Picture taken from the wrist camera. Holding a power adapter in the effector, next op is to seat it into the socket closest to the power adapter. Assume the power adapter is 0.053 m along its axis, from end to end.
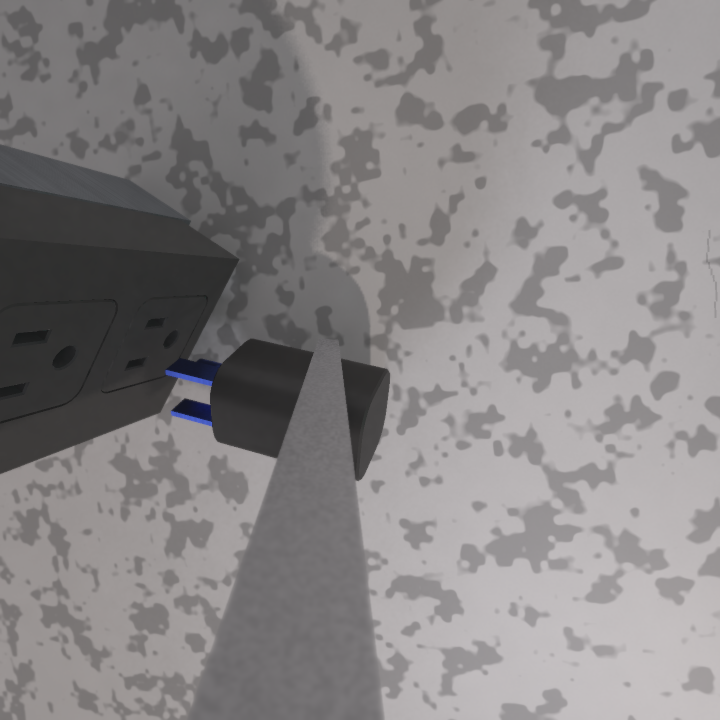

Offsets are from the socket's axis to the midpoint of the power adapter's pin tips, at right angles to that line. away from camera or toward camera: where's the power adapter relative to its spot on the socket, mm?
away from camera, 1 mm
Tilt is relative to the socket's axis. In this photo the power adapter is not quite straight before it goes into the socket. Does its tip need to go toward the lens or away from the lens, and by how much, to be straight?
Toward the lens, 9.9°
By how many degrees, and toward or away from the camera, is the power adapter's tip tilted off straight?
9.9 degrees, away from the camera.
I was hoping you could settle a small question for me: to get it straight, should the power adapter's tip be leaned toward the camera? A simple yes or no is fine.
Yes
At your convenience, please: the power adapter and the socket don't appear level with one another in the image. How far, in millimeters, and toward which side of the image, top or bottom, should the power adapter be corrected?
Toward the top, 3 mm
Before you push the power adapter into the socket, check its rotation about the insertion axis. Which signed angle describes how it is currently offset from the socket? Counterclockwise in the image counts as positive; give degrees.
+20.4°
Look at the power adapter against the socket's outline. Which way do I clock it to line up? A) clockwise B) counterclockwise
A
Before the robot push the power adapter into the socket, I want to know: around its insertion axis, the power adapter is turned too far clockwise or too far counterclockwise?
Too far counterclockwise
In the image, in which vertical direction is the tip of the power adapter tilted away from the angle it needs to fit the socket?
Down
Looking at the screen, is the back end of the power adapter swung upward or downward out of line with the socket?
upward
